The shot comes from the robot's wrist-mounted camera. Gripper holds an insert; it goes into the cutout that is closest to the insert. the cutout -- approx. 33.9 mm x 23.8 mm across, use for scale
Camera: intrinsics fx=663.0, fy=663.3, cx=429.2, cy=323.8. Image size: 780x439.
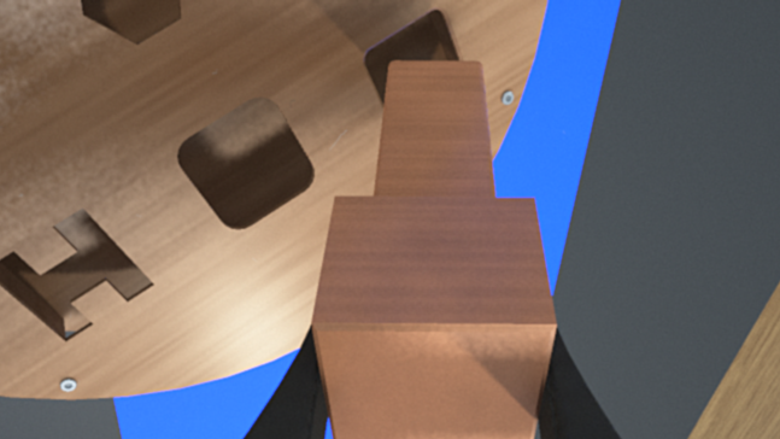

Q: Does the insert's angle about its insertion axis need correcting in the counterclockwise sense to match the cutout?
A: Yes.
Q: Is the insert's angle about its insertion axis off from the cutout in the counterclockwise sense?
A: No.
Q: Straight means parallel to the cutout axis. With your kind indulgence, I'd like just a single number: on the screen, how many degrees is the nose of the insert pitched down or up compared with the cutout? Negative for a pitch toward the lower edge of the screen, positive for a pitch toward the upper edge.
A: +23°
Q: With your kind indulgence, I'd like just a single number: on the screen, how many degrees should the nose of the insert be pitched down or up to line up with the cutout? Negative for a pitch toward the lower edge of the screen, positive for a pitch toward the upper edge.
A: -23°
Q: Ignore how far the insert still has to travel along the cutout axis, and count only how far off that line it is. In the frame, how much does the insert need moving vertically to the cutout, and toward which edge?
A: 4.4 mm, toward the top edge
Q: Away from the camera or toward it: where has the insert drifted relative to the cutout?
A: Toward it
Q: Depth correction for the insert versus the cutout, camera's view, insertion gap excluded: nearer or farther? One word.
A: farther
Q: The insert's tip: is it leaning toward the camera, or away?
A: away
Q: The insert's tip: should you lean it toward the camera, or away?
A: toward
